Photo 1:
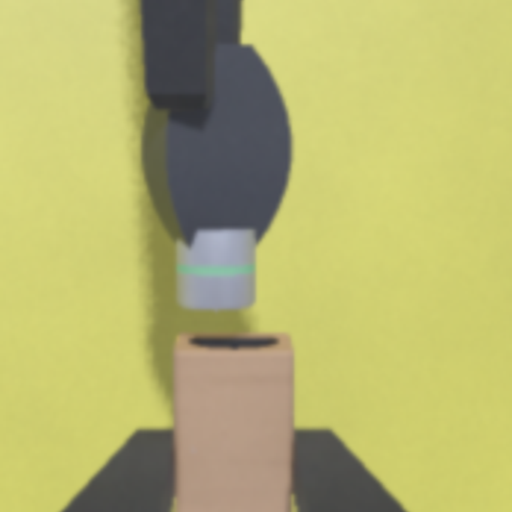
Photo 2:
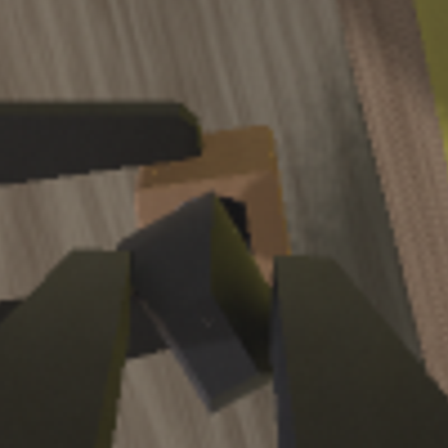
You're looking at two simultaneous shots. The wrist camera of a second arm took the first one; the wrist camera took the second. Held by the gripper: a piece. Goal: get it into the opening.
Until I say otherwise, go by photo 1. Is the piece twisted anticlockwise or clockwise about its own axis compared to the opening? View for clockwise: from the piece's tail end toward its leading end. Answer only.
Anticlockwise

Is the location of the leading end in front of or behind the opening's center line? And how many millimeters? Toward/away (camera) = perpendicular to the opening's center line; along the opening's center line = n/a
0.0 mm

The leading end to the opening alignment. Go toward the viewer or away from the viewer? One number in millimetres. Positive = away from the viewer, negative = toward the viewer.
0.0

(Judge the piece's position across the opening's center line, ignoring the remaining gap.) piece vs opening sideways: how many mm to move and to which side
2.2 mm, right

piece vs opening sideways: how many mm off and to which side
2.2 mm, left

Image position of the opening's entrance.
[234, 341]

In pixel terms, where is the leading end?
[216, 304]

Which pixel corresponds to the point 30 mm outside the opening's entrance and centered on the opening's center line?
[234, 103]

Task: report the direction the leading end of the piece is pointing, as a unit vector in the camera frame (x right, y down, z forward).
[0.00, 0.98, 0.20]

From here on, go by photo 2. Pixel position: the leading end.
[212, 243]

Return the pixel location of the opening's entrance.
[215, 251]

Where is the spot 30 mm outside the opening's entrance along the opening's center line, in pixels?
[215, 344]

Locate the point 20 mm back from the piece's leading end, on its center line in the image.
[211, 302]

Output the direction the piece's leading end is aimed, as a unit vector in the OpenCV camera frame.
[0.03, -0.22, 0.98]

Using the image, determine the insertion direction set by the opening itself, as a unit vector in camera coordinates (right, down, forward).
[0.03, -0.22, 0.98]

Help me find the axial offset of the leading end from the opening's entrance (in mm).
4.8

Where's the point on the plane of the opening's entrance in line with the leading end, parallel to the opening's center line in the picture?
[212, 230]

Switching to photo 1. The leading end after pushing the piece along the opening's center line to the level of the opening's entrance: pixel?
[216, 341]

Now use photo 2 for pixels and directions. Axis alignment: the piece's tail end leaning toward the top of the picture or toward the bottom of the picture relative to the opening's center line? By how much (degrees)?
0°

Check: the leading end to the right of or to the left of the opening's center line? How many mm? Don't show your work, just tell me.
0.4 mm left
